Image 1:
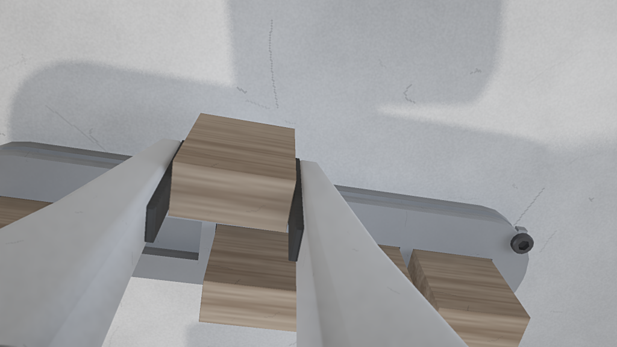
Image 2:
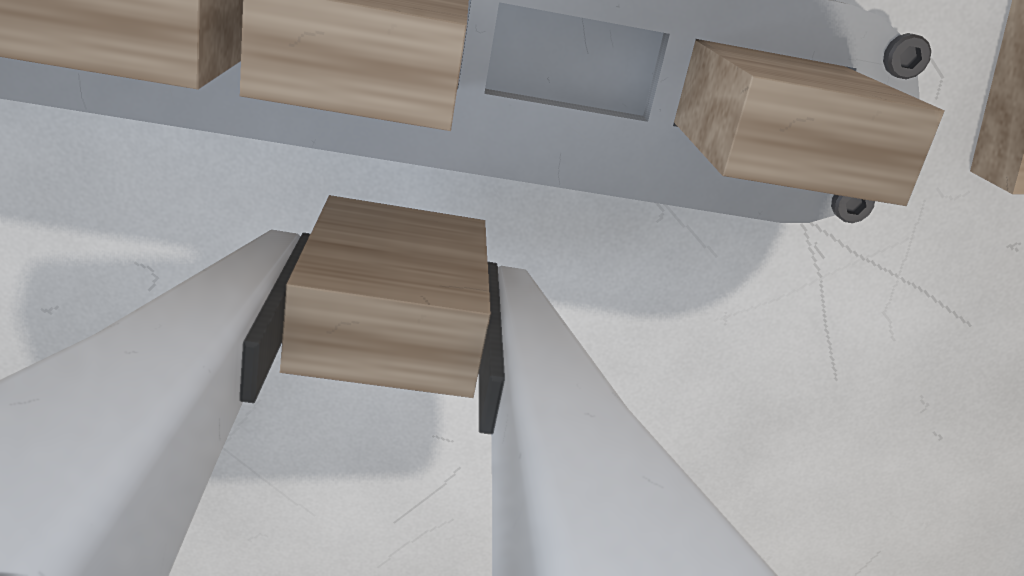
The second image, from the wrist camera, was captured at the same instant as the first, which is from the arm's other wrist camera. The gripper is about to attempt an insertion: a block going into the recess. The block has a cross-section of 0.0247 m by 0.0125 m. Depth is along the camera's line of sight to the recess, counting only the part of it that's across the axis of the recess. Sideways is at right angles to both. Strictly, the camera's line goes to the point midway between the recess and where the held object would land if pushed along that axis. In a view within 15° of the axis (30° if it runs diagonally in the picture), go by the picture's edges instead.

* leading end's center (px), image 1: (245, 142)
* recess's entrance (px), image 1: (155, 235)
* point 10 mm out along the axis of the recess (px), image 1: (146, 255)
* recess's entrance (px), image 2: (576, 64)
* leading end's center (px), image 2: (403, 243)
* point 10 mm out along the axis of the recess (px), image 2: (584, 77)
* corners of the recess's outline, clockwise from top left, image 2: (499, 2), (669, 33), (648, 121), (484, 93)
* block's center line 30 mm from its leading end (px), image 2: (386, 332)
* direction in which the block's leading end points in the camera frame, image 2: [-0.06, -0.43, 0.90]
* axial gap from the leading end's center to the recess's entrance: 0.0 cm
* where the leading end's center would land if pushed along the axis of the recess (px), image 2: (403, 242)
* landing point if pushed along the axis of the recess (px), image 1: (245, 142)

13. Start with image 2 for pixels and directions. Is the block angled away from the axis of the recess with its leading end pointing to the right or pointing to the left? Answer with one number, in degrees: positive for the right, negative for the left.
-1

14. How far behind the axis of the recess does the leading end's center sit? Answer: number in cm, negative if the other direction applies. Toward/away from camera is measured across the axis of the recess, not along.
2.8

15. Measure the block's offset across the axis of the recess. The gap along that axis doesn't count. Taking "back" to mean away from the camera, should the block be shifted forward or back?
forward

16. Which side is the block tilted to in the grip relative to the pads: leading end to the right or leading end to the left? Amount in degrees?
left, 1°

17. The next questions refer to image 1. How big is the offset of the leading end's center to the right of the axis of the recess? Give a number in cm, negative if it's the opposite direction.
1.4
